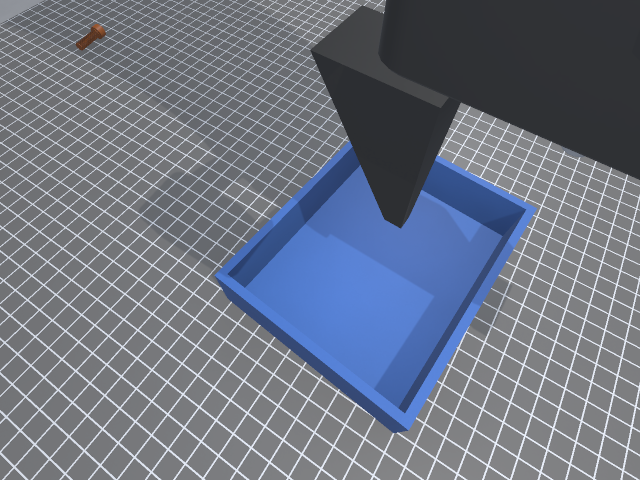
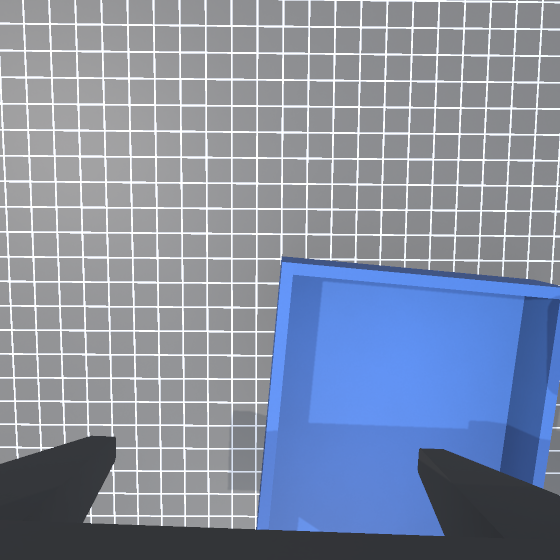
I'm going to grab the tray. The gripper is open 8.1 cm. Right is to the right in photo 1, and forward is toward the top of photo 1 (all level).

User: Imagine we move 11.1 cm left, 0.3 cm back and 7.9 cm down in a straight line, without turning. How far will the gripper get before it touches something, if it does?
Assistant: About 7.8 cm
